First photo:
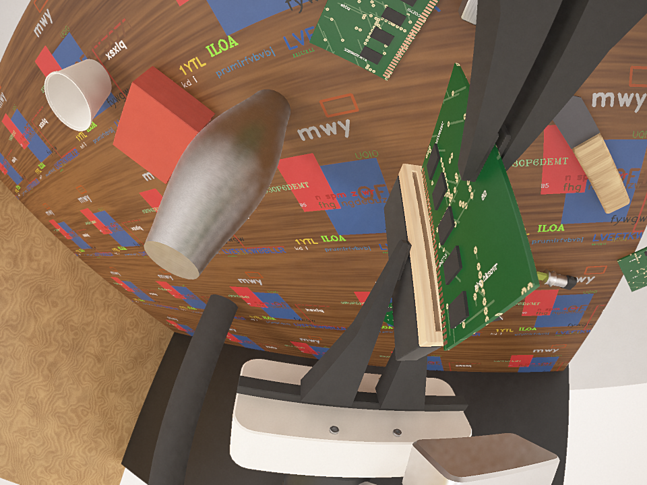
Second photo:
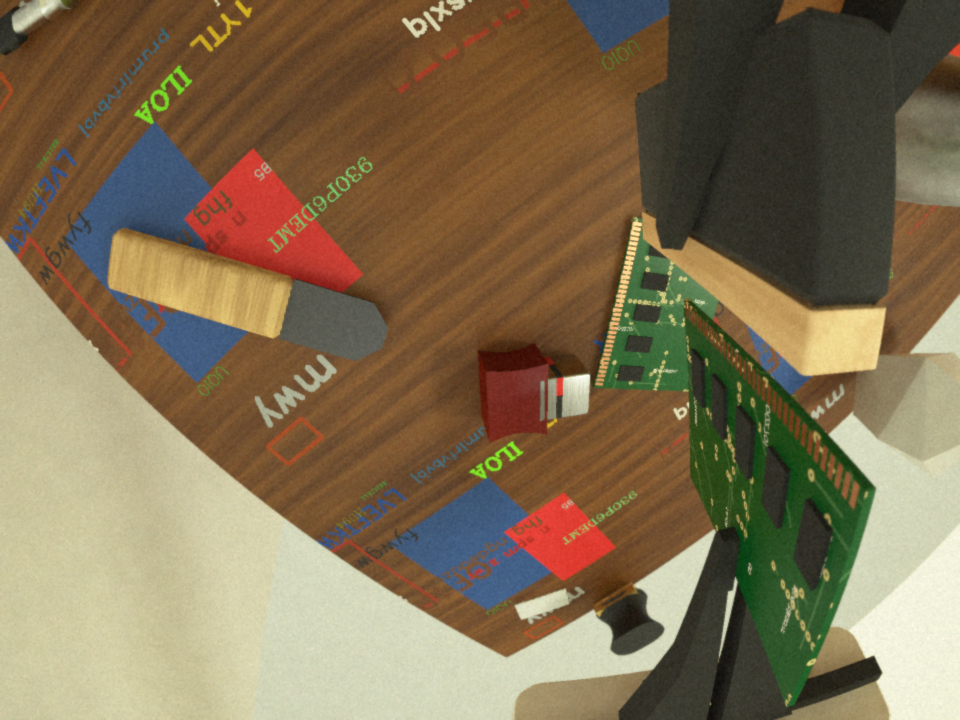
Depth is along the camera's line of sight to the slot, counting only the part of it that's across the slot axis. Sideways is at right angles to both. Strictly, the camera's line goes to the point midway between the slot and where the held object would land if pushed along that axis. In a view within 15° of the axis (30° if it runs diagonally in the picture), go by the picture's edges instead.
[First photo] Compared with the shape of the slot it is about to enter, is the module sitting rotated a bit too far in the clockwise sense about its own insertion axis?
Yes
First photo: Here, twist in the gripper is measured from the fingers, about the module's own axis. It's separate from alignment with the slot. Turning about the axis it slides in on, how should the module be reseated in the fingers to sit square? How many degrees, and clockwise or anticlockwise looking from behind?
2 degrees anticlockwise
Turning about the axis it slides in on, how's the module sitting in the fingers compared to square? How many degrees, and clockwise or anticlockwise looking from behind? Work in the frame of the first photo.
2 degrees clockwise
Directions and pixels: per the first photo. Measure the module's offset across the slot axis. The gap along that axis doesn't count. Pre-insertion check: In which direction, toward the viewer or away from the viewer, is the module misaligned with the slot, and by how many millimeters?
Toward the viewer, 9.9 mm
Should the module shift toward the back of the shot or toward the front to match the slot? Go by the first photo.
Toward the back
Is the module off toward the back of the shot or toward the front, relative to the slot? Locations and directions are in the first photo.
Toward the front
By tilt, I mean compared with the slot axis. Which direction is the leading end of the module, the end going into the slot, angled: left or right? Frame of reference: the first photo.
right
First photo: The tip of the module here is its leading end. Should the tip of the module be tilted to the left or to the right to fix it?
The tip should be tilted to the left.
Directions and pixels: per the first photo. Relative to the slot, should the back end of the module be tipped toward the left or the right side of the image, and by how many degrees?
Toward the right side, 5 degrees
